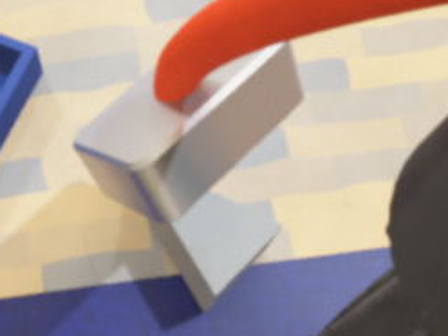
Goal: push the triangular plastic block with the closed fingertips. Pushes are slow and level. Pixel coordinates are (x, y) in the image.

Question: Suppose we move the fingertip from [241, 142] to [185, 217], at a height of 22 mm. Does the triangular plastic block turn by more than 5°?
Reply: Yes
